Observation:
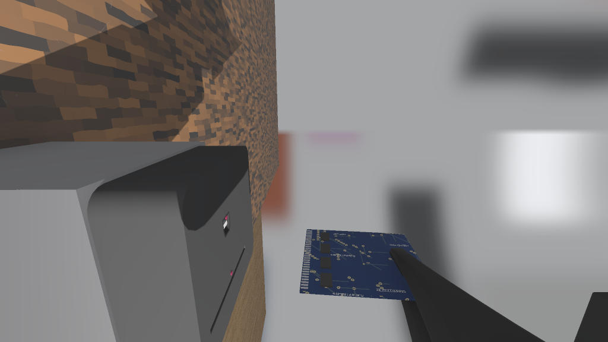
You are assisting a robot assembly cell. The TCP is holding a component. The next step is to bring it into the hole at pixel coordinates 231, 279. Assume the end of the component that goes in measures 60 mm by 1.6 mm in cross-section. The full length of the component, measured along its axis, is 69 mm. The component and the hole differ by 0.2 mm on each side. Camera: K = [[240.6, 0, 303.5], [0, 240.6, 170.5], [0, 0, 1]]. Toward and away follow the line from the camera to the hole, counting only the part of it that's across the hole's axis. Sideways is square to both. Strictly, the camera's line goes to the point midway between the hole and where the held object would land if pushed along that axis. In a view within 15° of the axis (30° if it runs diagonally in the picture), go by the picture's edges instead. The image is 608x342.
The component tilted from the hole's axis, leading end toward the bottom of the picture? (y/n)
no
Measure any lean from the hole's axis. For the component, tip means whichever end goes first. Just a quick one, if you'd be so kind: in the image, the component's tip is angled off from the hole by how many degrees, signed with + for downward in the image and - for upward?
-3°
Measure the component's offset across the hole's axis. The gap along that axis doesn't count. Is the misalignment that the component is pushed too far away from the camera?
Yes
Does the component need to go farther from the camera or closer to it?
Closer to the camera, by 15 mm.
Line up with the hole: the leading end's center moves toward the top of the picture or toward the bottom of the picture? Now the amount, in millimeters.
13 mm down
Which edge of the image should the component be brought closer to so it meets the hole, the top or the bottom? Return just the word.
bottom
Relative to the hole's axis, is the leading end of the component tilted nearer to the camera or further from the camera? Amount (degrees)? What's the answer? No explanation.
3° further
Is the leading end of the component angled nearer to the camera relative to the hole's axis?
no
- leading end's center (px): [303, 254]
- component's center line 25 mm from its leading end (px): [345, 257]
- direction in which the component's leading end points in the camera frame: [-1.00, -0.03, 0.06]
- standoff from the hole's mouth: 38 mm
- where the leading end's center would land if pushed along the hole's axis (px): [240, 255]
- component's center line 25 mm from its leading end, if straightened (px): [345, 254]
